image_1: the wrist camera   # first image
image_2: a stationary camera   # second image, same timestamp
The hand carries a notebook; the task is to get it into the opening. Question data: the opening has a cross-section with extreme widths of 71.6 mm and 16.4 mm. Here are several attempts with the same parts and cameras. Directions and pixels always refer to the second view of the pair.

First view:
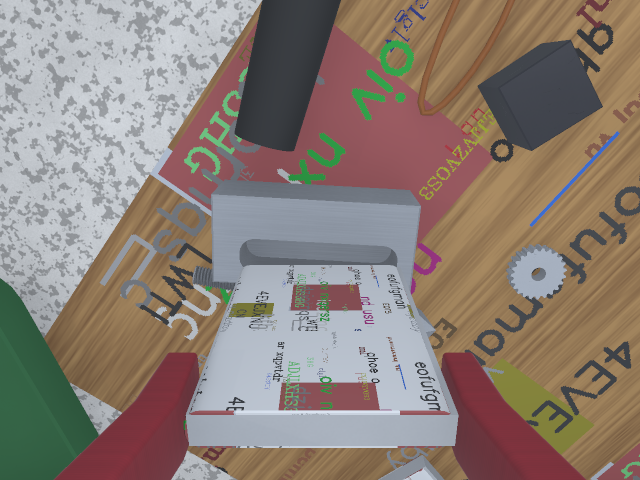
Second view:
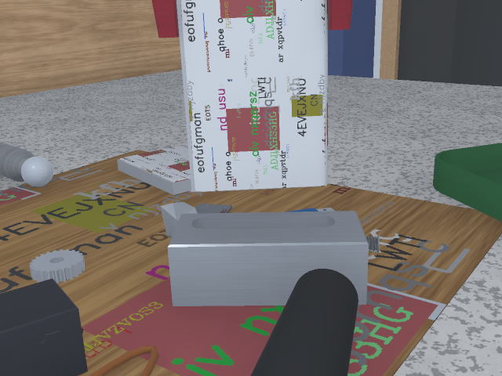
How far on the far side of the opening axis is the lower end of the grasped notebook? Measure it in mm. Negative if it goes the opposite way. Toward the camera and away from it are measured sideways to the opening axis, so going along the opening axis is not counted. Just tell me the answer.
0.7

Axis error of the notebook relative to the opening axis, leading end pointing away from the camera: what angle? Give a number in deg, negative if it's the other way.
-1
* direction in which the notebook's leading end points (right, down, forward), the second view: [0.04, 0.95, 0.31]

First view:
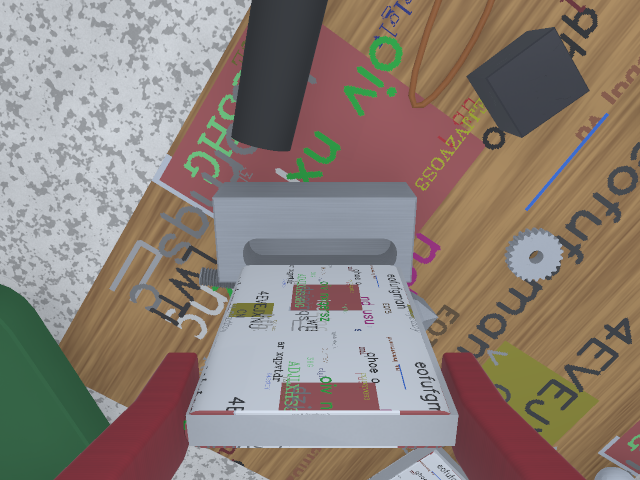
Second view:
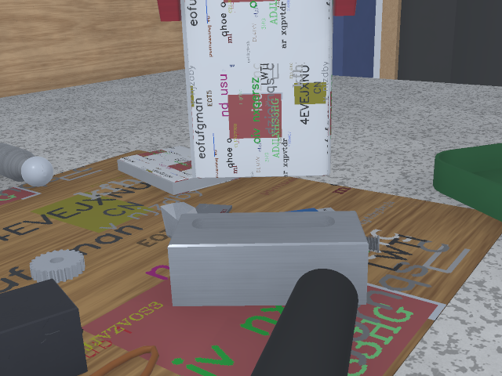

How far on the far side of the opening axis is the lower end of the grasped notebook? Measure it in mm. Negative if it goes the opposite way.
0.0

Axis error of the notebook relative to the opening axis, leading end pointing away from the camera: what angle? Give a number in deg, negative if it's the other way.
0
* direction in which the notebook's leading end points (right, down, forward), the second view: [0.03, 0.94, 0.33]

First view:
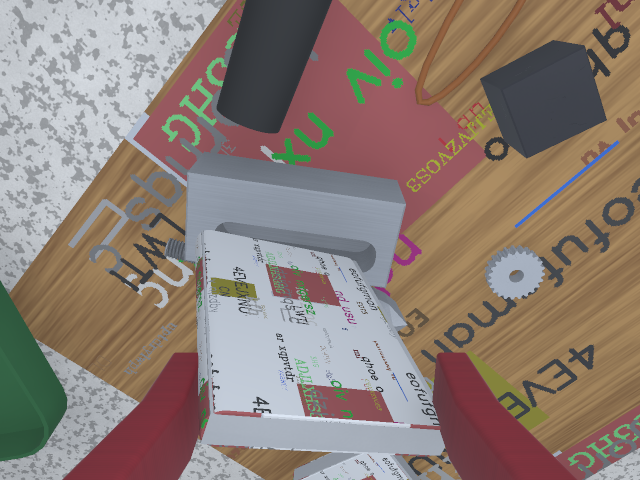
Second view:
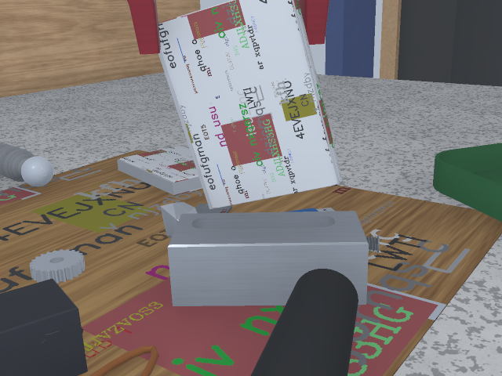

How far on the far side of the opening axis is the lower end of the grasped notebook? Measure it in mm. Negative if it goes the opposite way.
-3.8

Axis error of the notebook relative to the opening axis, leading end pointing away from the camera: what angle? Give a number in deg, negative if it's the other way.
-1
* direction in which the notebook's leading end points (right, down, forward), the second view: [0.28, 0.91, 0.30]

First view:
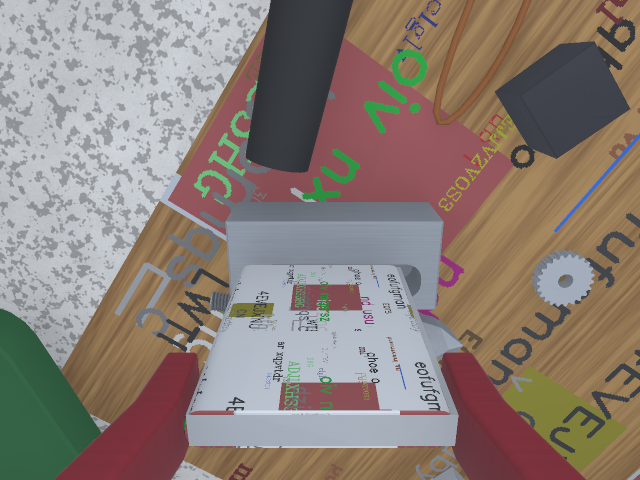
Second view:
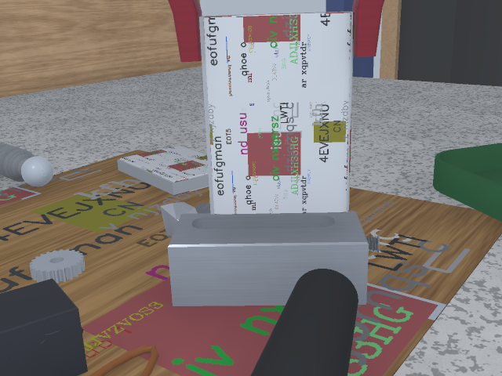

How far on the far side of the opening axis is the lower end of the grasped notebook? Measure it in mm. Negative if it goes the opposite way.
-6.1

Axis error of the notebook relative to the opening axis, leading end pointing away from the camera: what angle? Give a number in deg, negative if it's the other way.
0
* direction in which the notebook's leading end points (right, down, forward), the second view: [0.03, 0.94, 0.33]

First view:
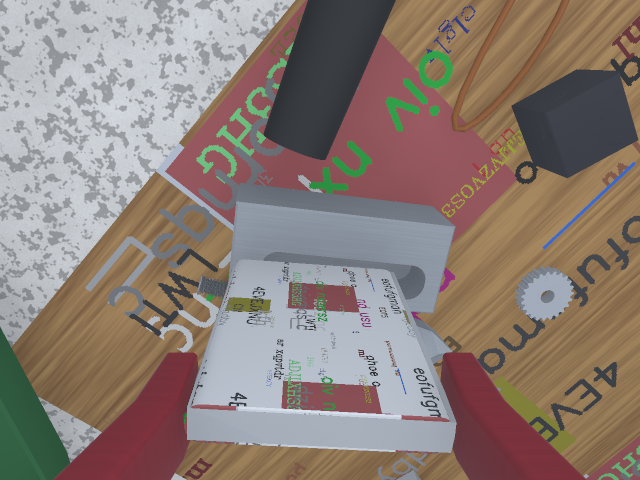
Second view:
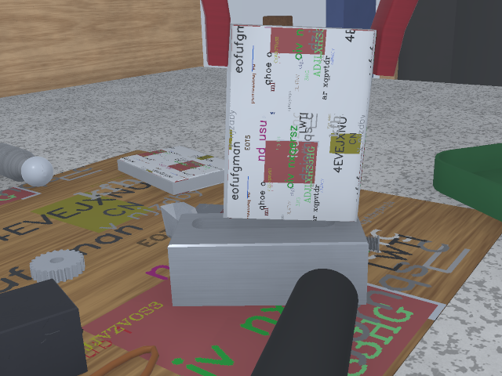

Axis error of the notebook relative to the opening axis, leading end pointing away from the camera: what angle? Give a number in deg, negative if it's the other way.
0
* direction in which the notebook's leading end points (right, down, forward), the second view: [-0.04, 0.94, 0.33]

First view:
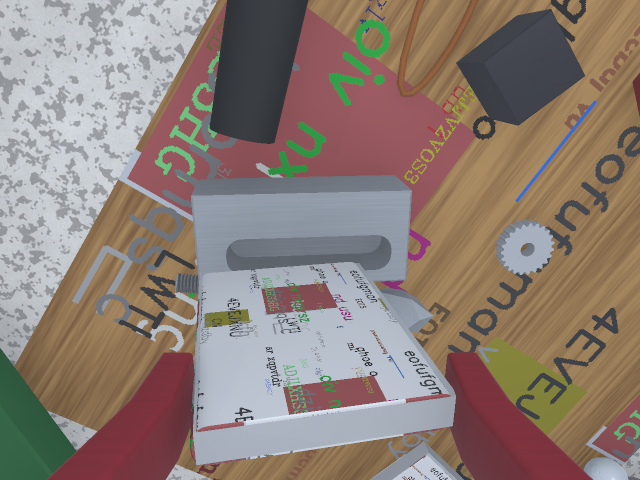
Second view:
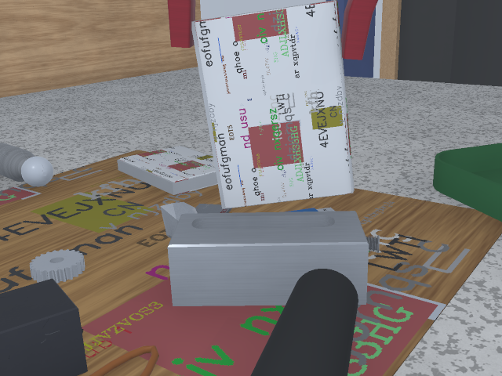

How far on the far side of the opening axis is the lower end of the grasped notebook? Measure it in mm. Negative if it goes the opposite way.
6.4
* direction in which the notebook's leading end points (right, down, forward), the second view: [0.14, 0.94, 0.32]
